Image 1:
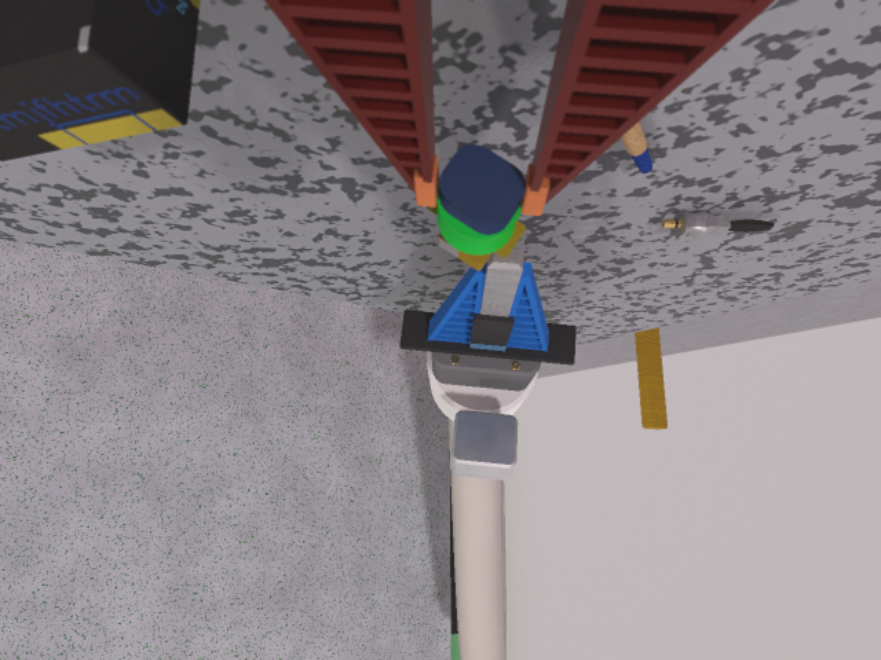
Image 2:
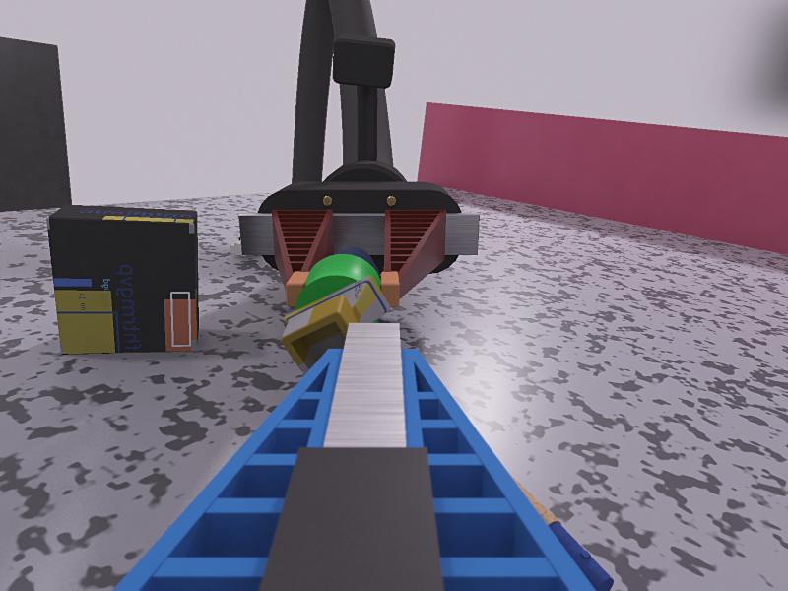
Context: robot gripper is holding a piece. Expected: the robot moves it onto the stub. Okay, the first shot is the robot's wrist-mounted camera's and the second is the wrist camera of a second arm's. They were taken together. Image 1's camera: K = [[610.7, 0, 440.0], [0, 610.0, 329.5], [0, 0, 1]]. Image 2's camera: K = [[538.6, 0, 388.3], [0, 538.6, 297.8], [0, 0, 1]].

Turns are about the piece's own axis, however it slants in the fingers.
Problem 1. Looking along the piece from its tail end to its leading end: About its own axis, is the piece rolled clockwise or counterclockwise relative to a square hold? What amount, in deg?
28 deg clockwise
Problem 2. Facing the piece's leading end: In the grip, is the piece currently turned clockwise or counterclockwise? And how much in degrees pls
28 deg counterclockwise
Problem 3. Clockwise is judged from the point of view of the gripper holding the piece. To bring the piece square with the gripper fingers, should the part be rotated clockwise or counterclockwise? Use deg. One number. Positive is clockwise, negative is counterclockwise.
-28
